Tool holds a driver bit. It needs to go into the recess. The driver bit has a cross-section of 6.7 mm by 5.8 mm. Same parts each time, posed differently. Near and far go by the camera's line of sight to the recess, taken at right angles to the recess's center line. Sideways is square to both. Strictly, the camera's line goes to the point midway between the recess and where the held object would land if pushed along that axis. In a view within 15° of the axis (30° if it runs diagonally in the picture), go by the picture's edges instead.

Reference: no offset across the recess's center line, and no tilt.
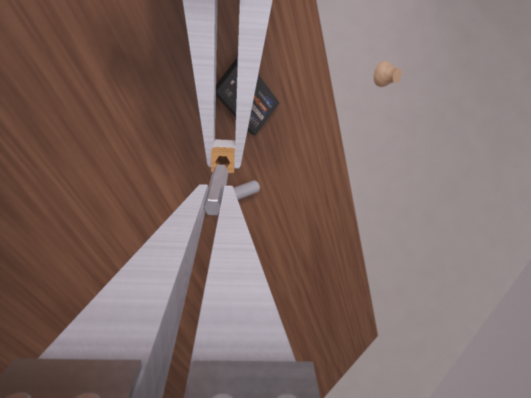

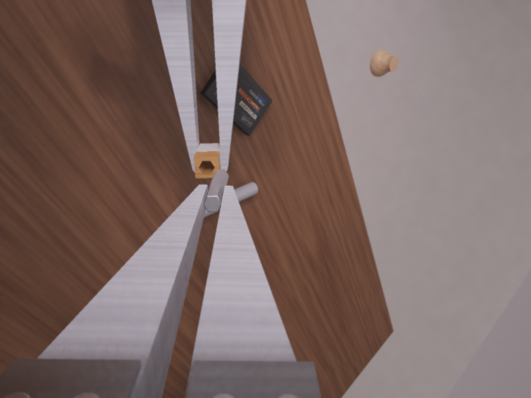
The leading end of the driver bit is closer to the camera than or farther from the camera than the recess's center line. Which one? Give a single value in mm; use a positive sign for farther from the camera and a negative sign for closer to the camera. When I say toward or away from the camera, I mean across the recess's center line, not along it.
1
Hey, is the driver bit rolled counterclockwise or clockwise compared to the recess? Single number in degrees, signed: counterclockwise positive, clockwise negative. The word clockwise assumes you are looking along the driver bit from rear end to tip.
0
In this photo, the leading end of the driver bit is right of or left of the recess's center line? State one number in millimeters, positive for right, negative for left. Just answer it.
7
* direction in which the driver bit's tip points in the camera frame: [-0.05, -0.30, 0.95]

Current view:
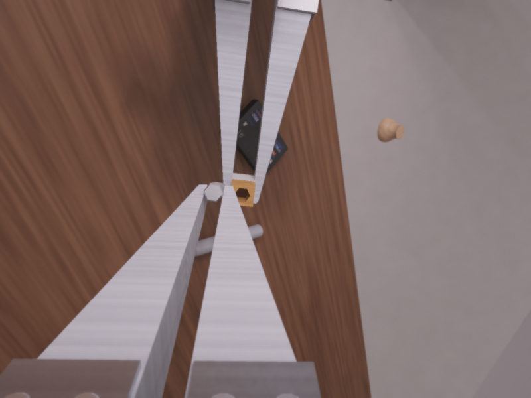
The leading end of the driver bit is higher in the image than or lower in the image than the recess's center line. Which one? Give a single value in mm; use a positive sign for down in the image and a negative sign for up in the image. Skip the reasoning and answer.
-3
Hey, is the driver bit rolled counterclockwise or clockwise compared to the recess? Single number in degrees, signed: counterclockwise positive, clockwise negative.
-4
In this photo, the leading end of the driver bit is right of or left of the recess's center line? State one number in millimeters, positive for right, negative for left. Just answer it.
-10
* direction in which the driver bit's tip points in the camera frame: [-0.07, -0.05, 1.00]

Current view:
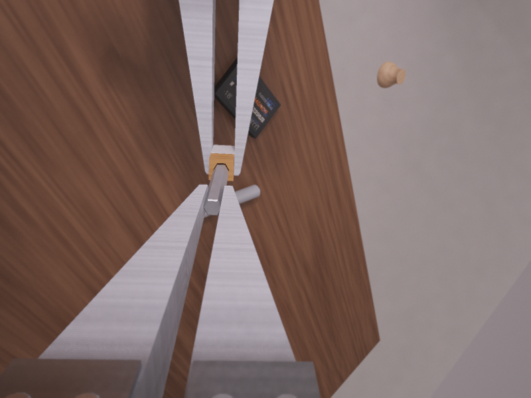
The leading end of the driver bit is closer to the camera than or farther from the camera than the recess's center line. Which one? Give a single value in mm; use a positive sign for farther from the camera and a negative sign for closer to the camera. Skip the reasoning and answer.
0
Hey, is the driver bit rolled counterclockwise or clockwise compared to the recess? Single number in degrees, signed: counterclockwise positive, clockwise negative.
0
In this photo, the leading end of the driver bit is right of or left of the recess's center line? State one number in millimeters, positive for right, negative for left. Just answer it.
0
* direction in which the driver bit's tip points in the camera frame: [-0.04, -0.38, 0.92]

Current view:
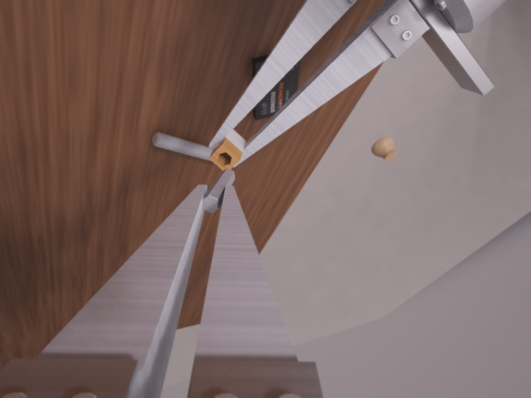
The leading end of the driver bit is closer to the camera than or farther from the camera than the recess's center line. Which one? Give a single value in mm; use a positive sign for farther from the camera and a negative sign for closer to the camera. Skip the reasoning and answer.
2
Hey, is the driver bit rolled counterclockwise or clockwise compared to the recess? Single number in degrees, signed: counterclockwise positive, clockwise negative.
20
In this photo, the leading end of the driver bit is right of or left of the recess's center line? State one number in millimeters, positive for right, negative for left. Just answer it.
4
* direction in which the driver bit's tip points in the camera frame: [0.06, -0.31, 0.95]

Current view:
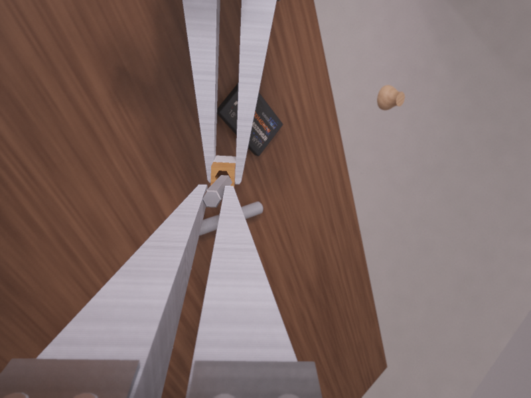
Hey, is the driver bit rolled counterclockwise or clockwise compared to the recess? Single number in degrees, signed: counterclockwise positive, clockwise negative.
0
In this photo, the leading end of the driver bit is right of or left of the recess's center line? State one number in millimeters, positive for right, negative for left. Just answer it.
2
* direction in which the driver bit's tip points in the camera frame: [0.00, -0.19, 0.98]

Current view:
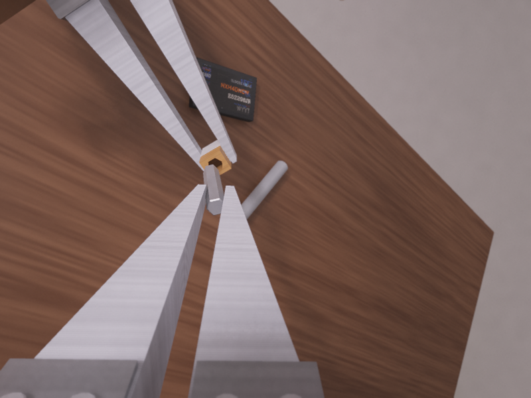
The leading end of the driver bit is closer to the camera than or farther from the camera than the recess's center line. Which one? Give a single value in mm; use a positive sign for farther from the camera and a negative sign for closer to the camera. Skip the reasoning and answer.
1
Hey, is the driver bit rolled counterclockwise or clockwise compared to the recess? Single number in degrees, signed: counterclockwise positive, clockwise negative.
-20
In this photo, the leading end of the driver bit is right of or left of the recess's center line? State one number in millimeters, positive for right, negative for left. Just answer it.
-2
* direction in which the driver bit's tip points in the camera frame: [-0.19, -0.38, 0.91]

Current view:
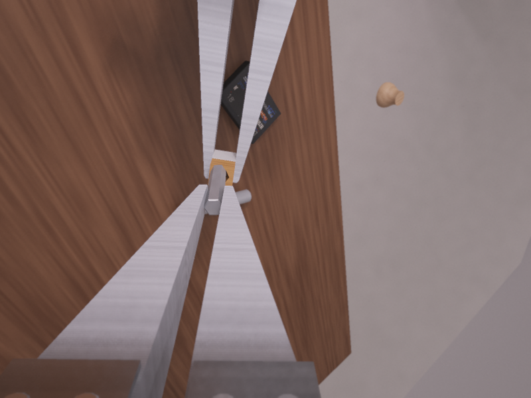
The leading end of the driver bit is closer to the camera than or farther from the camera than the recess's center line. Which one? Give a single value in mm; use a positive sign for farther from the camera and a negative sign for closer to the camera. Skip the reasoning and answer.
-2
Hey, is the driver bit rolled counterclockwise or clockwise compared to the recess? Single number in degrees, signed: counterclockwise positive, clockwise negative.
10
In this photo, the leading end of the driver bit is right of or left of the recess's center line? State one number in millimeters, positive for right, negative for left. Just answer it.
-2
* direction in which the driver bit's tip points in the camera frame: [-0.08, -0.38, 0.92]
